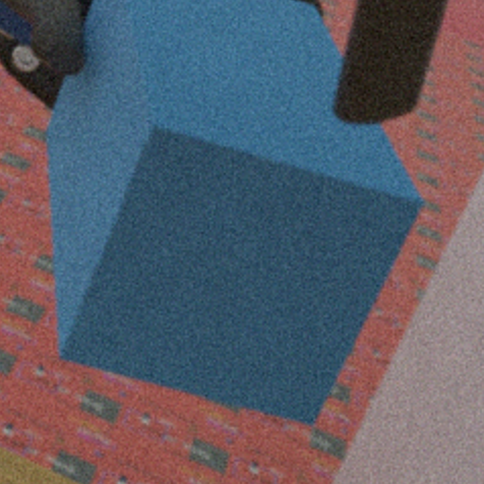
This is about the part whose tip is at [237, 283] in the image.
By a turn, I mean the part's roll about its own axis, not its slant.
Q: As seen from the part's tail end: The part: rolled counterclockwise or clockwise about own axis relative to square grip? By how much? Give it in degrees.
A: 16 degrees clockwise
